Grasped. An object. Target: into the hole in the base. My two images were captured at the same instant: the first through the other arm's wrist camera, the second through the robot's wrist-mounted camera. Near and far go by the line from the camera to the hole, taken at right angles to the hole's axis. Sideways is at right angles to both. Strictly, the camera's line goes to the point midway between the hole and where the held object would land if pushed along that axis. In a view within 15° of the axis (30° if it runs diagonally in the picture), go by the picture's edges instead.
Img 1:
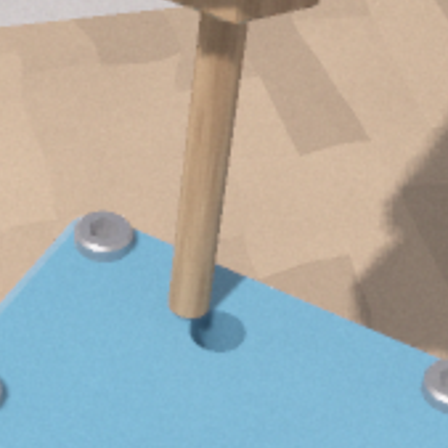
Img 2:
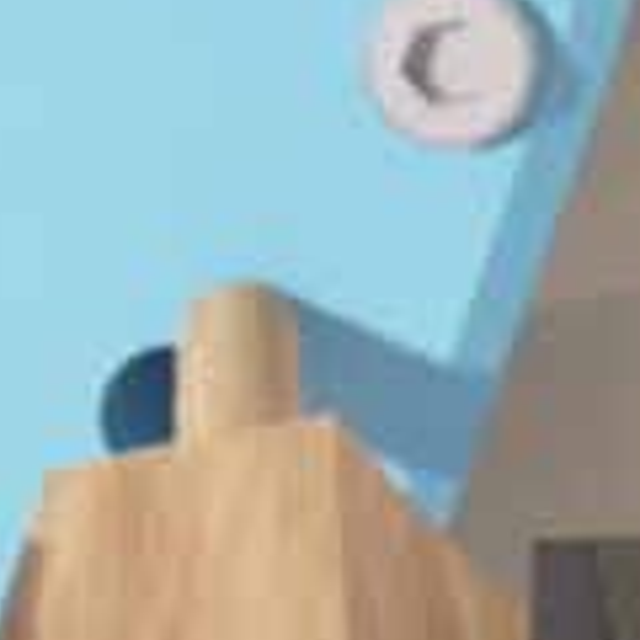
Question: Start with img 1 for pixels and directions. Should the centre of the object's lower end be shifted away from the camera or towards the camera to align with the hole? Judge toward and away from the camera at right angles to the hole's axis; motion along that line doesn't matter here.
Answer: Towards

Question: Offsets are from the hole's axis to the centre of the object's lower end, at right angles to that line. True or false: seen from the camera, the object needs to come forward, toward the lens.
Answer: True

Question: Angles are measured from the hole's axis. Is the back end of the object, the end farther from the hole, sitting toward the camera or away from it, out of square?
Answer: Away from it

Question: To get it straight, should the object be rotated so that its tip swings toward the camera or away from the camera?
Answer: Away from the camera
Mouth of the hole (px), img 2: (177, 420)
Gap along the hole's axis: 0.4 mm
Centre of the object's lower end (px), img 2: (238, 333)
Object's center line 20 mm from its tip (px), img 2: (238, 506)
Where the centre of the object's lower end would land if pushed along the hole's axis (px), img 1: (188, 309)
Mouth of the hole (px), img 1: (217, 331)
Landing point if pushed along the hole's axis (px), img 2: (239, 330)
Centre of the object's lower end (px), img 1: (188, 306)
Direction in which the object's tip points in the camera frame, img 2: [0.00, -0.37, 0.93]
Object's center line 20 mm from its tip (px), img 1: (209, 134)

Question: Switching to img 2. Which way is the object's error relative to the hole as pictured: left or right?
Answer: Right

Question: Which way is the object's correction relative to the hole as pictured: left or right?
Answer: Left

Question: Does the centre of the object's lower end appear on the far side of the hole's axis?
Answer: No

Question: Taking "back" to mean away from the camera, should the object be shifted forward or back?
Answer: back
